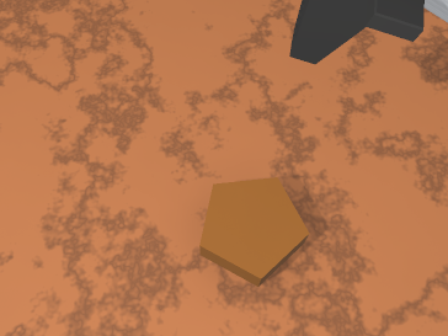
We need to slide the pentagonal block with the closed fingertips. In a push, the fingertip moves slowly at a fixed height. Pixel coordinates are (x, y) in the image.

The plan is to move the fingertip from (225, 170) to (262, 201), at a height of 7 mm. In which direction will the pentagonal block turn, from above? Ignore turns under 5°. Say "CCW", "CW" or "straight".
CW
